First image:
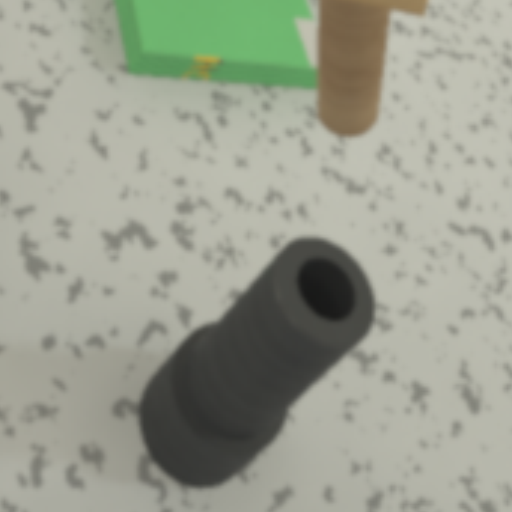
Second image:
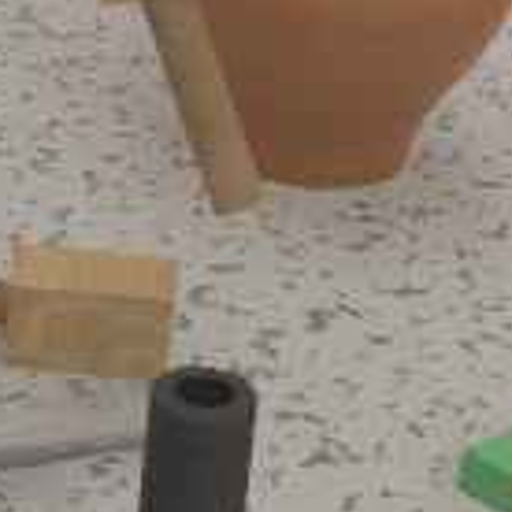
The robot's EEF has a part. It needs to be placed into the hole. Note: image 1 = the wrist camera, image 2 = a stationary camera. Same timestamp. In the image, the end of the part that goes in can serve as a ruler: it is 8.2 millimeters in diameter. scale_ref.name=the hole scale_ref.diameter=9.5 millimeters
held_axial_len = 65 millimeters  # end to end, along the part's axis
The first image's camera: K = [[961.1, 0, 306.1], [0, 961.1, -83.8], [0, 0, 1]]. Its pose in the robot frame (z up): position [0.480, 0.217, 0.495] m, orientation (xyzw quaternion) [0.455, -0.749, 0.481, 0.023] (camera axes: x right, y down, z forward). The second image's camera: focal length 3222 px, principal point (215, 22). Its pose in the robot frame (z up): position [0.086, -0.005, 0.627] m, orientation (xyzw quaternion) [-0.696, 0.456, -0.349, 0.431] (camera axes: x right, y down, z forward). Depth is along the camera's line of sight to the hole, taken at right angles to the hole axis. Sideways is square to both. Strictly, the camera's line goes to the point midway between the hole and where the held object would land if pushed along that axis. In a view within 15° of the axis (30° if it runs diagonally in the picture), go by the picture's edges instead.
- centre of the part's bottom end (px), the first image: (347, 109)
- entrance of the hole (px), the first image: (326, 288)
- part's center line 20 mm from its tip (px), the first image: (353, 23)
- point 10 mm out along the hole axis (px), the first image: (362, 251)
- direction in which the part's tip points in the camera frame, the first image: [0.00, 0.65, 0.76]
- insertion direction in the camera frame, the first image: [-0.47, 0.70, 0.54]
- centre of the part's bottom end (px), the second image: (240, 207)
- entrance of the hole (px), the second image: (204, 391)
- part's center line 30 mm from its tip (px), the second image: (176, 22)
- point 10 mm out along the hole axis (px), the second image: (210, 333)
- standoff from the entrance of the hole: 24.7 mm
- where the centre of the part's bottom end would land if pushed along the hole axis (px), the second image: (225, 350)
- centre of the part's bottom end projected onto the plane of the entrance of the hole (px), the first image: (262, 210)

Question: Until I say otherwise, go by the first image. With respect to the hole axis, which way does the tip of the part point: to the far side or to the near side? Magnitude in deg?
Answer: far side, 27.0°

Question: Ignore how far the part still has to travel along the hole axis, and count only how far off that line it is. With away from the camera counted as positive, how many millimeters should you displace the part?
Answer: -1.7 mm

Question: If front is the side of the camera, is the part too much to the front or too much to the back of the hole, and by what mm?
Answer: Too much to the back, 1.7 mm.

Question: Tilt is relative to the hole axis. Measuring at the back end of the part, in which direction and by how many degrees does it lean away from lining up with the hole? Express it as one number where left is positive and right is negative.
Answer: +14.9°

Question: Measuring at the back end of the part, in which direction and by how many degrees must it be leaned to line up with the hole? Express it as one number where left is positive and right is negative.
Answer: -14.9°

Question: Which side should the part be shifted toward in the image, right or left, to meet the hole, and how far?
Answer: Right, 13.8 mm

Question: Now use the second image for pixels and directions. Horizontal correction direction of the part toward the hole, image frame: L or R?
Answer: L

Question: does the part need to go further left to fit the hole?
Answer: yes
